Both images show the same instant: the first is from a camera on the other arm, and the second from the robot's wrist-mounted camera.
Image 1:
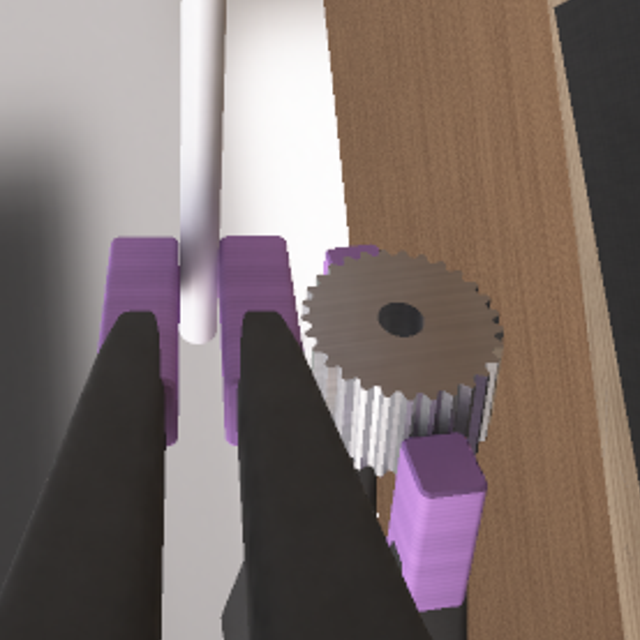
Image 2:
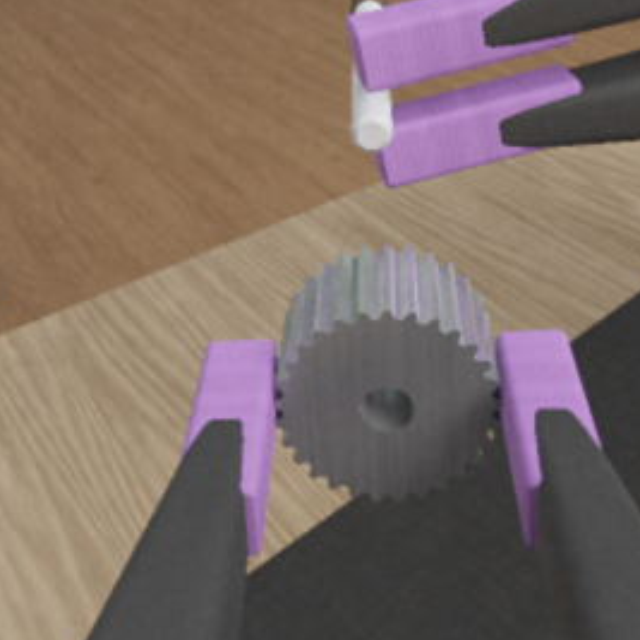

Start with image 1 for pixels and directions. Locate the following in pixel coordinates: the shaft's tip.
(198, 333)
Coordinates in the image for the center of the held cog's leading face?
(400, 319)
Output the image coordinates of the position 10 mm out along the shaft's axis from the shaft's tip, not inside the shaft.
(197, 382)
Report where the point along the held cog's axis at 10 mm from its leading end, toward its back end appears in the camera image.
(396, 366)
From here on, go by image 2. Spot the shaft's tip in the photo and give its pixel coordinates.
(371, 135)
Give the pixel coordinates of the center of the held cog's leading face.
(386, 336)
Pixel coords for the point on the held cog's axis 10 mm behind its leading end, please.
(387, 378)
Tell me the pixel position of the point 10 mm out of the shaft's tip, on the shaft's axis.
(372, 165)
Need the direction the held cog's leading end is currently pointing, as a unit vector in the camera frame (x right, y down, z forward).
[0.01, -0.36, 0.93]
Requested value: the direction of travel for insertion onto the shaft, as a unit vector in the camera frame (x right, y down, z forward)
[0.00, -0.33, 0.94]
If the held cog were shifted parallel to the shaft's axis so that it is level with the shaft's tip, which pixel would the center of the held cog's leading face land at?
(386, 334)
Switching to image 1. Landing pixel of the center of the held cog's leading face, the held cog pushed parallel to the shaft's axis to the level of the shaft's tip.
(401, 316)
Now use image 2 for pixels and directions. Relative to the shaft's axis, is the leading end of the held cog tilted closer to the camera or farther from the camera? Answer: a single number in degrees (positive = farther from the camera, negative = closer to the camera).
-2
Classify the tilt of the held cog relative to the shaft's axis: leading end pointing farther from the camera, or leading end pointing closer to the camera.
Closer
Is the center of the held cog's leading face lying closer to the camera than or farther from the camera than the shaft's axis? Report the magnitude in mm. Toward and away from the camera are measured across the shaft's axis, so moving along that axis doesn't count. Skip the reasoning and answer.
30.5 mm farther
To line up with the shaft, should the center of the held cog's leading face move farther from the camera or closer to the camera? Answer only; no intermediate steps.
Closer
